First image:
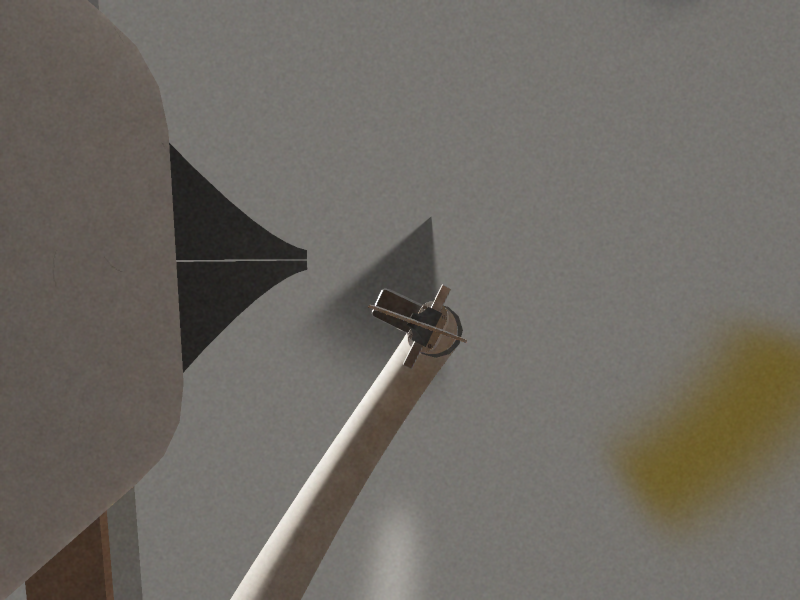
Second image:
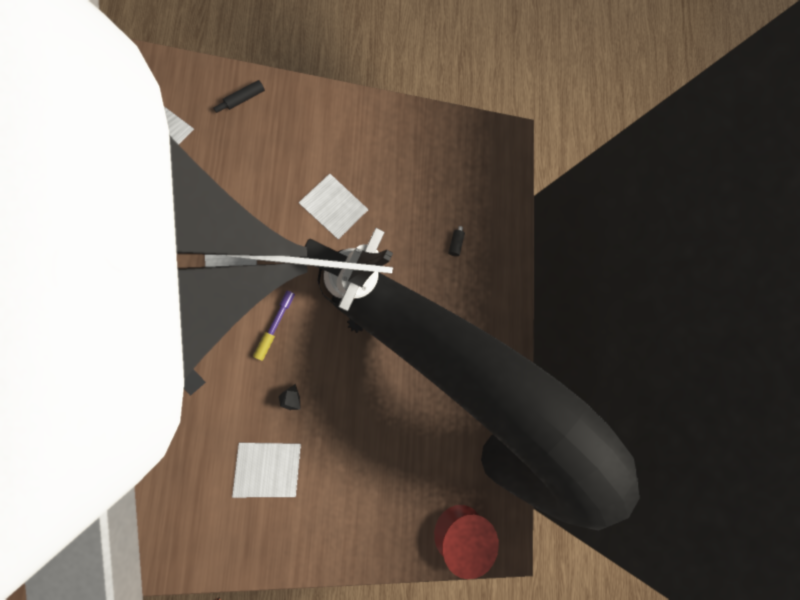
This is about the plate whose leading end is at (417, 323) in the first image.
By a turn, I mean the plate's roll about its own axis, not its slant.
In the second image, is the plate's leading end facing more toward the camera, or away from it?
Away
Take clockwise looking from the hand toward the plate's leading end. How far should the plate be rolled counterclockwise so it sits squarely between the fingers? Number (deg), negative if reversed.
6.5
